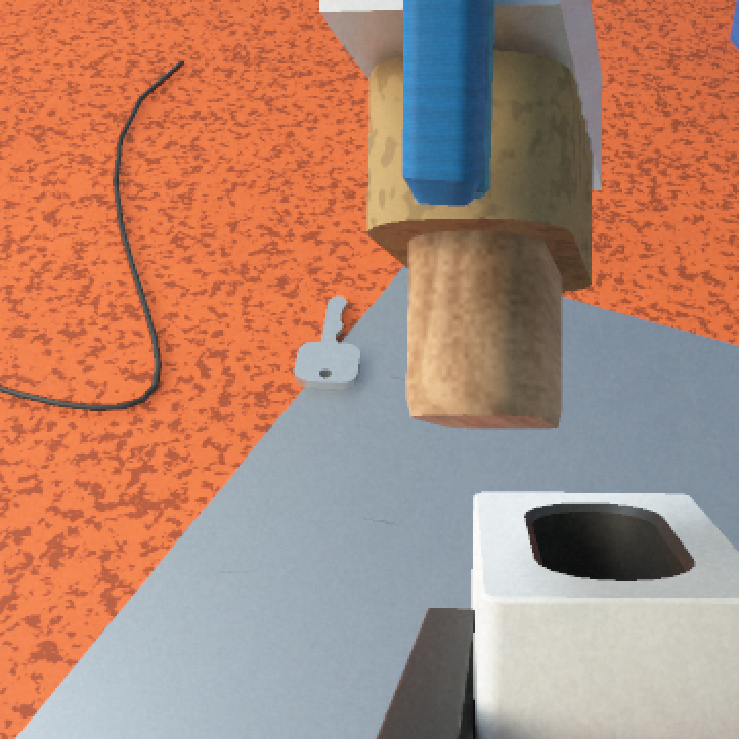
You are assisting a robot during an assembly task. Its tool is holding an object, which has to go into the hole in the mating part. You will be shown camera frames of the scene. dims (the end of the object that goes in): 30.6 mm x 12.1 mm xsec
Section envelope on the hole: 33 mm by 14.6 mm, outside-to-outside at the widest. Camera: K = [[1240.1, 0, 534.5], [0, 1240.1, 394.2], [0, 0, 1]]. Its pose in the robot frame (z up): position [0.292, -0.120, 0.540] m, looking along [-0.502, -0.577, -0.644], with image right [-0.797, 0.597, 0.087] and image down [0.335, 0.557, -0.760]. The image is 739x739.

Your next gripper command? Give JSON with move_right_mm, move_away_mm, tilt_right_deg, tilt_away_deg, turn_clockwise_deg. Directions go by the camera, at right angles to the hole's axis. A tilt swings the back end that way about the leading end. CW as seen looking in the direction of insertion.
{"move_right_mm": 12.0, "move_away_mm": 16.5, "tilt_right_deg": 1, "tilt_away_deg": -12, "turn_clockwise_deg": -10}
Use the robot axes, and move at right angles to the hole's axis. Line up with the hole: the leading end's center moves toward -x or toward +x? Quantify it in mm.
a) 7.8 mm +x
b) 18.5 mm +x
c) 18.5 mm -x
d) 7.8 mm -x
c
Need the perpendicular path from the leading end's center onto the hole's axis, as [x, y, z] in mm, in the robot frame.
[-18.5, -3.1, -8.0]
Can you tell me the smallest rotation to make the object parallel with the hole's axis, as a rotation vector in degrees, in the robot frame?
[-10, 7, 0]
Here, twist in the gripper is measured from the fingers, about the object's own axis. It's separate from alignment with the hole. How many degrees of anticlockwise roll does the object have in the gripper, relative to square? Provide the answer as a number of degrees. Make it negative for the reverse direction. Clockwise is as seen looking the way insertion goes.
1
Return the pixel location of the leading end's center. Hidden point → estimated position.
(489, 422)
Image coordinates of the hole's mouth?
(603, 536)
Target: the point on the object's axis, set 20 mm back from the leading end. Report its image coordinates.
(492, 216)
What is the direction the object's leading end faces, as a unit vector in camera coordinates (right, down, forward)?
[-0.01, 1.00, -0.07]
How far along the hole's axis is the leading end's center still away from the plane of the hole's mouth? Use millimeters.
15.0 mm
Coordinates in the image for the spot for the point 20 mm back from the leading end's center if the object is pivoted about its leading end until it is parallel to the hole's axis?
(493, 211)
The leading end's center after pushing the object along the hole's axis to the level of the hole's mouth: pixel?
(487, 574)
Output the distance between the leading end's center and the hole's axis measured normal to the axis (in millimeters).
20.4
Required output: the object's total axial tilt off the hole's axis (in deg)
12
